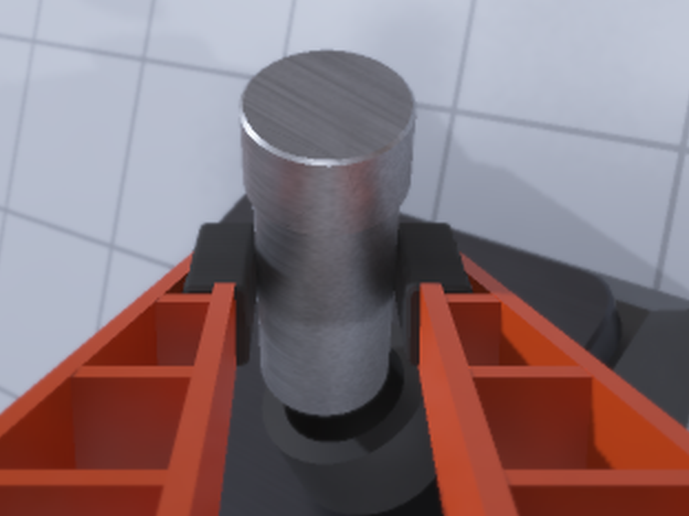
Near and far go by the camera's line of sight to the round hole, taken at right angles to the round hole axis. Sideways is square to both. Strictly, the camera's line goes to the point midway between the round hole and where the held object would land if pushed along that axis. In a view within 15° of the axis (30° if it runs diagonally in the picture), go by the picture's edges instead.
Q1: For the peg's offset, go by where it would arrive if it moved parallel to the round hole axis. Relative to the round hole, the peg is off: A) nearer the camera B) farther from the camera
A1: A

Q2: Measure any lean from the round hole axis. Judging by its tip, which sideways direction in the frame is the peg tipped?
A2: Left

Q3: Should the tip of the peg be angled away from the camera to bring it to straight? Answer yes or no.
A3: no

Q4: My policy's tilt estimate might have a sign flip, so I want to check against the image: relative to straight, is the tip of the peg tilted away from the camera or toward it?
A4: The tip is tilted away from the camera.

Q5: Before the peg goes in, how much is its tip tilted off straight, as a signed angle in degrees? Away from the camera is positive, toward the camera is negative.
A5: +10.6°
